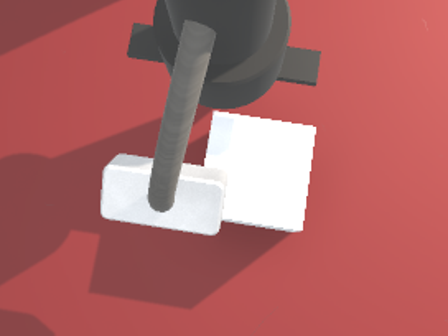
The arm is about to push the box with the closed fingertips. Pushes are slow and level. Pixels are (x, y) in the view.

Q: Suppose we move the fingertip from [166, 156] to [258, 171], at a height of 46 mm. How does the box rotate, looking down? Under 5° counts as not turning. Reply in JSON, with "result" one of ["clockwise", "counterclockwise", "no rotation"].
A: {"result": "no rotation"}
